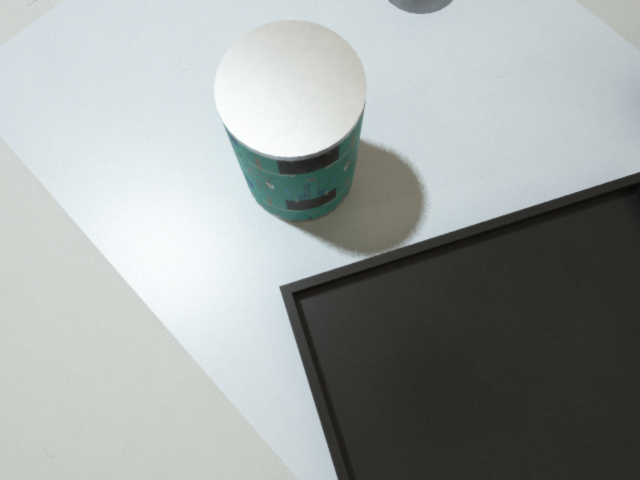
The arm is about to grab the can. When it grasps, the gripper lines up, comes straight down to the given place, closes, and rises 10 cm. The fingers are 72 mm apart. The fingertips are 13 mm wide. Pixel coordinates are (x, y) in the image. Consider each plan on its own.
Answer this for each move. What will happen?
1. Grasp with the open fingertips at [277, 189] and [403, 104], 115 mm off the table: The fingers miss it, and close on air.
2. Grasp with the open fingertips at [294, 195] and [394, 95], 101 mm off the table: It slips out as the fingers close.
